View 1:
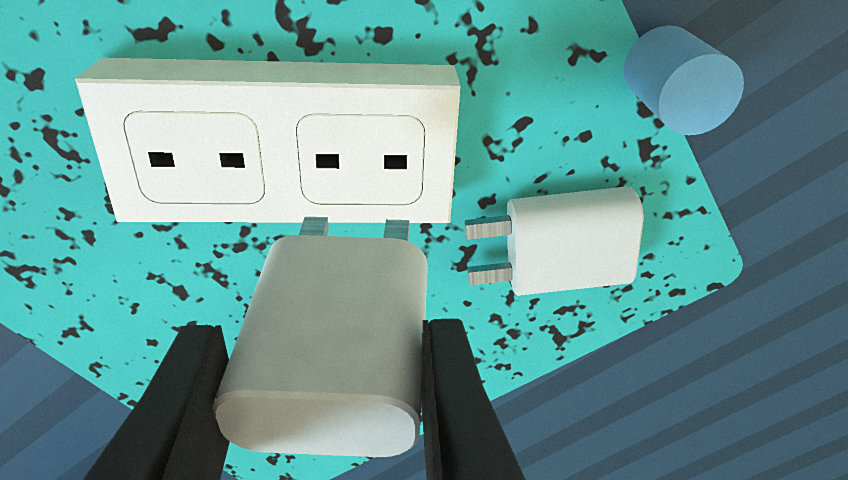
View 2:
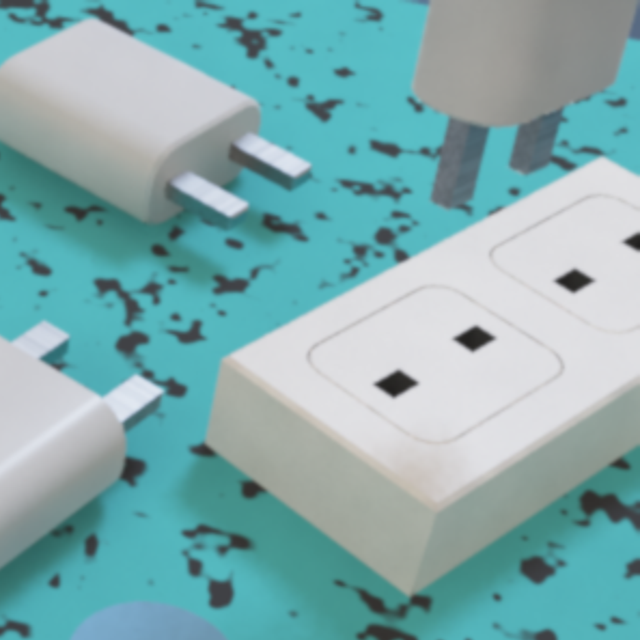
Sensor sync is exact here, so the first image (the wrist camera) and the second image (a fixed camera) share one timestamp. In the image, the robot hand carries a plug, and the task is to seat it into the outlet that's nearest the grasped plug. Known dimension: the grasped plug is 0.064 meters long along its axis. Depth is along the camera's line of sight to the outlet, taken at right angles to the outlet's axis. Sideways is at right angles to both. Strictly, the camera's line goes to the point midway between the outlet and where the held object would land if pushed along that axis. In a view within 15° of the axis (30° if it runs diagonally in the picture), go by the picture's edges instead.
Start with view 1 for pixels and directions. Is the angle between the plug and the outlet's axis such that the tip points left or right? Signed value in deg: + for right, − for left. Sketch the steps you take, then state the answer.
Tip at [357, 222]
50 mm back along its center line: [327, 370]
If it were straight, that would be at [348, 354]
The difference has a component of 19.4 px left
At about 4.92 px/mm, that's 19.4 / 4.92 = 3.9 mm
Its back end leans asin(3.9 / 50) = 4° that way, so its tip points right
So: 4

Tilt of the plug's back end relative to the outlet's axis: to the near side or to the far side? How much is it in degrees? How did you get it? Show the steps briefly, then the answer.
If it were straight, the plug would be seen about 32° from end-on
It's seen about 39° from end-on
Its back end leans 39 - 32 = 7° to the far side, so its tip points to the near side
So: 7 degrees to the far side

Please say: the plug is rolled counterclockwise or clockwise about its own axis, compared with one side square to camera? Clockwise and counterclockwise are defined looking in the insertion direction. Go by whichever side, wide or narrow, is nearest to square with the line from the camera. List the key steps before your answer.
Across its tip, its midline runs from [305, 221] to [409, 224]
Square to the camera, that would run from [305, 212] to [408, 233]
So it's rolled about 12° counterclockwise
So: counterclockwise

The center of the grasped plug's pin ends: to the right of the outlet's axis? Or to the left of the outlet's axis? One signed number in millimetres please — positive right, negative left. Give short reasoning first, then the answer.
Tip at [357, 222], outlet at [361, 161]
Gap along the axis ≈ 37.6 mm
Pushed straight in, it lands at [361, 160]
Its miss has a component of 0.0 px right
Scale that way ≈ 3.1 px/mm
Offset = 0.0 / 3.1 = 0.0 mm
So: 0.0
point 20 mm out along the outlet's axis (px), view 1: [359, 192]
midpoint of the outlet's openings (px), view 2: [436, 360]
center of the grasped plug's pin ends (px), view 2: [489, 185]
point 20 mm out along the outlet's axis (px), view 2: [462, 270]
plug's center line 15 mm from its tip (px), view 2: [510, 101]
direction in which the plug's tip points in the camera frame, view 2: [-0.06, 0.81, 0.59]
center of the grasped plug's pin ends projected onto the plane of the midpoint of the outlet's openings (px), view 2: [437, 361]

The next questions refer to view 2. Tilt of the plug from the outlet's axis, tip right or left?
right

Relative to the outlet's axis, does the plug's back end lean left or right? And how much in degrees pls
2 degrees left
